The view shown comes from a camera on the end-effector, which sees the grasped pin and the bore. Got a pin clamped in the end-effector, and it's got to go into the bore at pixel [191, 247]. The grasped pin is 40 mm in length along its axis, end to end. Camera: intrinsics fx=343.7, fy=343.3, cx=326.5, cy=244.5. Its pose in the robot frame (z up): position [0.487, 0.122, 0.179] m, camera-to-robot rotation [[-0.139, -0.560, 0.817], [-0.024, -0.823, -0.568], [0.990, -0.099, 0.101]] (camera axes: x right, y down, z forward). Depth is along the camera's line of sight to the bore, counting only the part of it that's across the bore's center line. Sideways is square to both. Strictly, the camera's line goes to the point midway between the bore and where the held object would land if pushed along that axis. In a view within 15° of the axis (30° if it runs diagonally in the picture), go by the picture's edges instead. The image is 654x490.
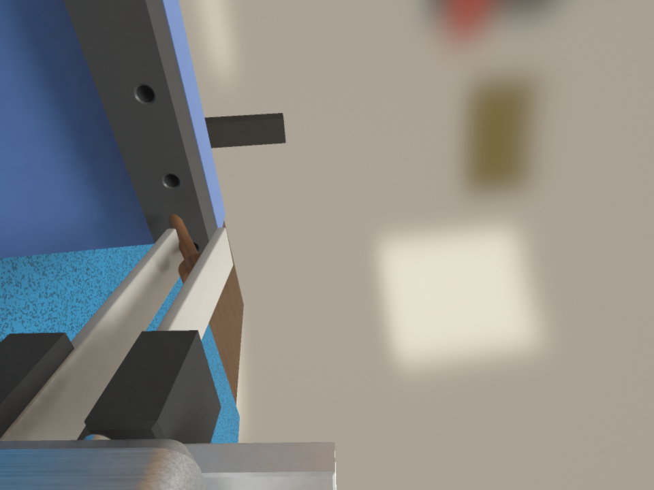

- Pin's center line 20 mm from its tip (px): [185, 244]
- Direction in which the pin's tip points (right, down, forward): [-0.53, -0.62, 0.59]
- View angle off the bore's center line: 36.2°
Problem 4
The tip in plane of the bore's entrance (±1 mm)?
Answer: No
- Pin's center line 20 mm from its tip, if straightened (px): [162, 241]
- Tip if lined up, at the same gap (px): [188, 257]
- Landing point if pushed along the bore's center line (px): [177, 209]
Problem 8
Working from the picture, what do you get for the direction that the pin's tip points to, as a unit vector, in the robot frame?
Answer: [0.90, 0.19, -0.40]
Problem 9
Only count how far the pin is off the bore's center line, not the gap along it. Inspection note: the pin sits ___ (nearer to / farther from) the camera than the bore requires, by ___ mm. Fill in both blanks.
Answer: Nearer to, 19.2 mm
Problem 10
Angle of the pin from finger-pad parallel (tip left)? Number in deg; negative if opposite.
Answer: +31.6
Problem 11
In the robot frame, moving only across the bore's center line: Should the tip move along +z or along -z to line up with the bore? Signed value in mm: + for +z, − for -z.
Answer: +1.2
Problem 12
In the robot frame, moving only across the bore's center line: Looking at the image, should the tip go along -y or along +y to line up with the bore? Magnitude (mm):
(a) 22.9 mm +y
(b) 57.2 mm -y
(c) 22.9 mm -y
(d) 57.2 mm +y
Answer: c
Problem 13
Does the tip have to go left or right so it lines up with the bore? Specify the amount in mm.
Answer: 12.6 mm right
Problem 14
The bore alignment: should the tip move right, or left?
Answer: Right
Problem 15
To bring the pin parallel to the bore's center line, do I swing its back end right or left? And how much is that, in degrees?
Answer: 26.2° left
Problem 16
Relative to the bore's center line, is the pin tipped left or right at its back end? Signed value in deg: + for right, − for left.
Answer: +26.2
